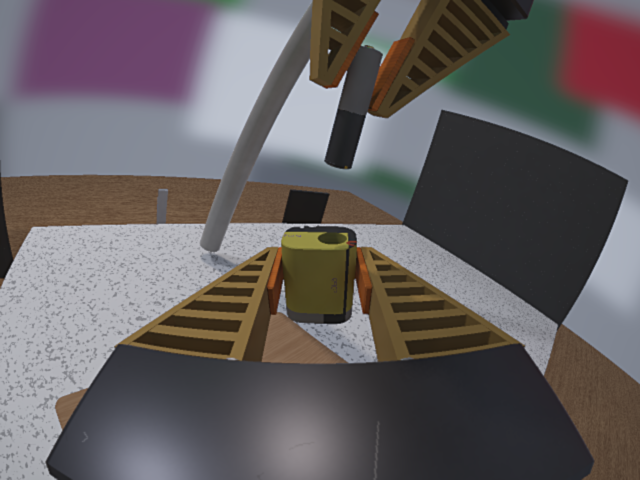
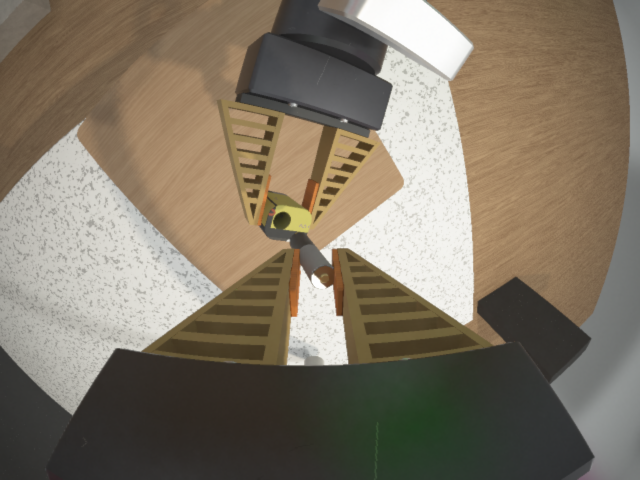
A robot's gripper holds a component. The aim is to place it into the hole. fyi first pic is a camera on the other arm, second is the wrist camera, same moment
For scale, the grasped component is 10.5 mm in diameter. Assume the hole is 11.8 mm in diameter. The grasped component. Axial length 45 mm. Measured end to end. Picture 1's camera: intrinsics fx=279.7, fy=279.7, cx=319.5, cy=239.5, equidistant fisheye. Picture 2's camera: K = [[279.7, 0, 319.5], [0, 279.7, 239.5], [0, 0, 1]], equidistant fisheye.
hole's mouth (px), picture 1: (332, 238)
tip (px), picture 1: (337, 165)
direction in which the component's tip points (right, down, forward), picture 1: [-0.23, 0.84, 0.49]
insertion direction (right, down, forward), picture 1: [0.00, 0.91, 0.42]
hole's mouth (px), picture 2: (282, 220)
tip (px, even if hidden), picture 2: (299, 241)
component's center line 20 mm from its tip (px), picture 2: (308, 255)
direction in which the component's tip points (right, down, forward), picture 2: [-0.28, -0.31, 0.91]
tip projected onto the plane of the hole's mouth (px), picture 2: (279, 221)
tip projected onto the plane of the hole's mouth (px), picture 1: (336, 237)
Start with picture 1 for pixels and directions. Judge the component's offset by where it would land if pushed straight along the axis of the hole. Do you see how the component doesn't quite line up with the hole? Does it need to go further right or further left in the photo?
It needs to go further left.
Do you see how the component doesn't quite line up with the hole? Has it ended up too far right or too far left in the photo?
It's ended up too far right.
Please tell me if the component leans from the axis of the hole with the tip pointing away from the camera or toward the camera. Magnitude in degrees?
away, 4°
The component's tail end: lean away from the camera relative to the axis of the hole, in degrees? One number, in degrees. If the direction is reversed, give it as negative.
-4
